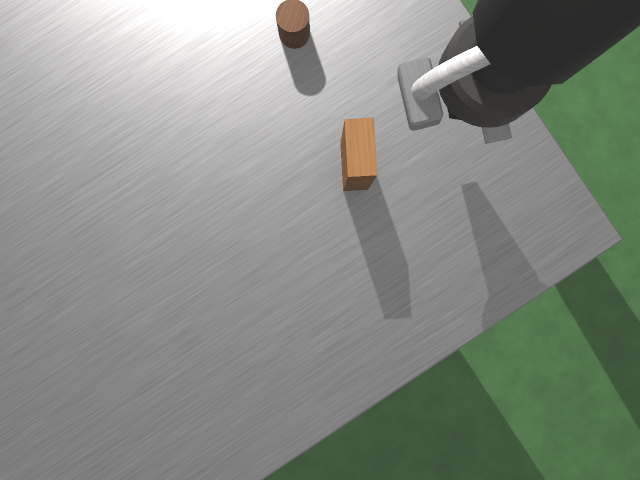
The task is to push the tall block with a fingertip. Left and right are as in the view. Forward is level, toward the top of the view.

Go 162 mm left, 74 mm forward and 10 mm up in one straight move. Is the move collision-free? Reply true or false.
true
